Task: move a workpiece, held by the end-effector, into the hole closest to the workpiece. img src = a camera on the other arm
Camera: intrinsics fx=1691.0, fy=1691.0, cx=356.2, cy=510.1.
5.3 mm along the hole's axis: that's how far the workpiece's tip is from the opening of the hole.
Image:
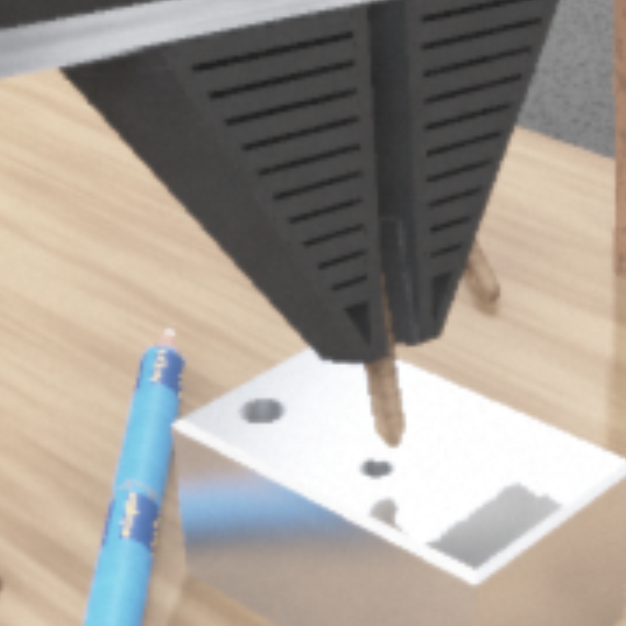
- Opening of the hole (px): (376, 467)
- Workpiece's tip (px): (393, 448)
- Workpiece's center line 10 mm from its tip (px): (384, 387)
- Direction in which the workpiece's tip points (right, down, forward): [0.16, 0.94, 0.32]
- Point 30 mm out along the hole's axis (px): (372, 303)
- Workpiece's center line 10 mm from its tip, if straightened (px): (392, 394)
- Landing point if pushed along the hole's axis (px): (394, 475)

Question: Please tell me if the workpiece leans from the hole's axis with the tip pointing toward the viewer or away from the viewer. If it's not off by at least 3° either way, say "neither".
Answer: Toward

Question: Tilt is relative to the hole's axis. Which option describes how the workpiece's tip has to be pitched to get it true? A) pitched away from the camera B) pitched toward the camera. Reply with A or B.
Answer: A

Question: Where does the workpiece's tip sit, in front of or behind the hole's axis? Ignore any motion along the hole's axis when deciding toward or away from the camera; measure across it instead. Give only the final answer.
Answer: In front

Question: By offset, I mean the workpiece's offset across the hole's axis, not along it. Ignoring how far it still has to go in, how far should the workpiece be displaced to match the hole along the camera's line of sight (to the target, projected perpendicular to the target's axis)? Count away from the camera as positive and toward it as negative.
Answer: +2.6 mm

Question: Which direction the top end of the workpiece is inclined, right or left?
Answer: It is inclined to the left.

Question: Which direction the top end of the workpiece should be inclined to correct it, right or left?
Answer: It should be inclined to the right.
